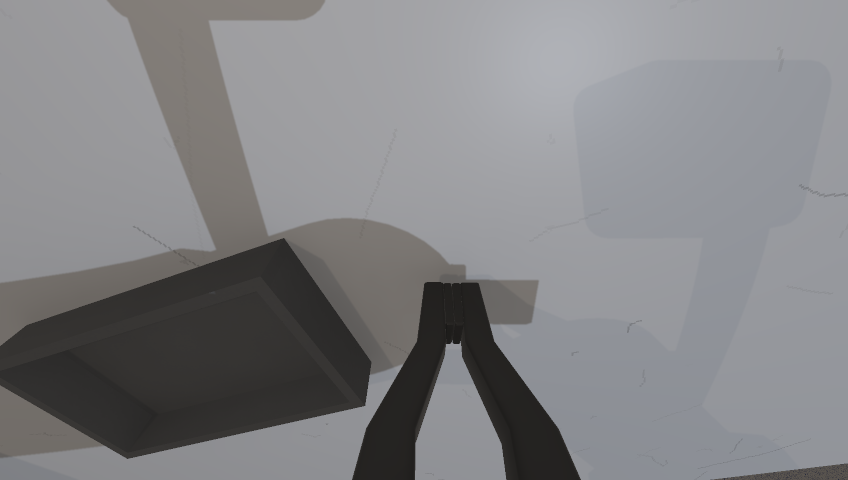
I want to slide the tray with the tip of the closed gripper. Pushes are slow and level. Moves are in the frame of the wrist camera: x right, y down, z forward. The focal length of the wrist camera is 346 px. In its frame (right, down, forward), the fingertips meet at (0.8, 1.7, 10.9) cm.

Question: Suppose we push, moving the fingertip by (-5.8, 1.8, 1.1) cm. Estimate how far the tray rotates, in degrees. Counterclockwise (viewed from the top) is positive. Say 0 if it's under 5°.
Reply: 0
